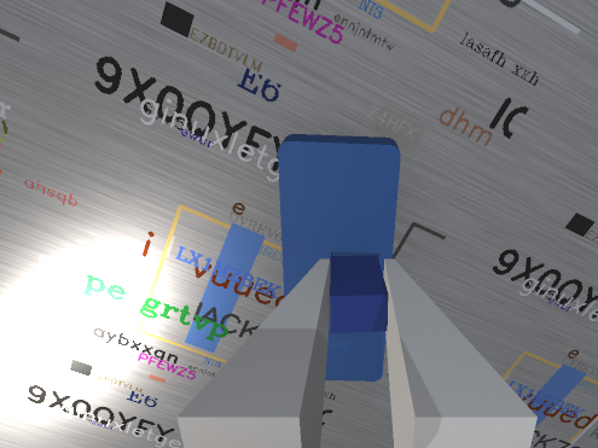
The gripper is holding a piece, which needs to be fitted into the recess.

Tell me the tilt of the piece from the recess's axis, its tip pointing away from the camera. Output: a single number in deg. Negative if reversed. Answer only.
7
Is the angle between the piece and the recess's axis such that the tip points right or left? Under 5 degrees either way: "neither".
neither
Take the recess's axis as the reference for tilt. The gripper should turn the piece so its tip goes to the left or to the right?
So the tip goes to the right.
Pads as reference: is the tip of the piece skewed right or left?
left
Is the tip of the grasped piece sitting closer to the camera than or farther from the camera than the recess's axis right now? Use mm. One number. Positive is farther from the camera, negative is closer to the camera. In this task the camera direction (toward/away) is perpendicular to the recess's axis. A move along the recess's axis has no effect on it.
-0.8
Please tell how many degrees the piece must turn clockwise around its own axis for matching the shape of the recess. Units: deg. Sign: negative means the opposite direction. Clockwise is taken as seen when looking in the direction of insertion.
2
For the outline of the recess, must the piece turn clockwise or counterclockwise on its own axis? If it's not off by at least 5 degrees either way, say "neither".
neither
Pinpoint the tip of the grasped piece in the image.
(354, 271)
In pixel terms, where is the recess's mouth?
(354, 268)
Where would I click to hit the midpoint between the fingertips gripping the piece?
(357, 277)
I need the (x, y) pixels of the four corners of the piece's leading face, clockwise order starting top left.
(330, 256), (377, 255), (377, 285), (331, 286)
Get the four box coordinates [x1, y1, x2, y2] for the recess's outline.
[330, 251, 379, 283]
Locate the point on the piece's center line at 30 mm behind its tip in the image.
(358, 306)
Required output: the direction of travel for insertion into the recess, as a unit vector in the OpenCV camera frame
[0.00, -0.45, 0.89]
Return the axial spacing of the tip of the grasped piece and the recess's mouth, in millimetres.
3.8 mm
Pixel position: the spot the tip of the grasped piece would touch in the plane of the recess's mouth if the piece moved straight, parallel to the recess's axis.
(354, 266)
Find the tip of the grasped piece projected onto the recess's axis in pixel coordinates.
(354, 272)
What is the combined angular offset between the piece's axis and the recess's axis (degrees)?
8 degrees
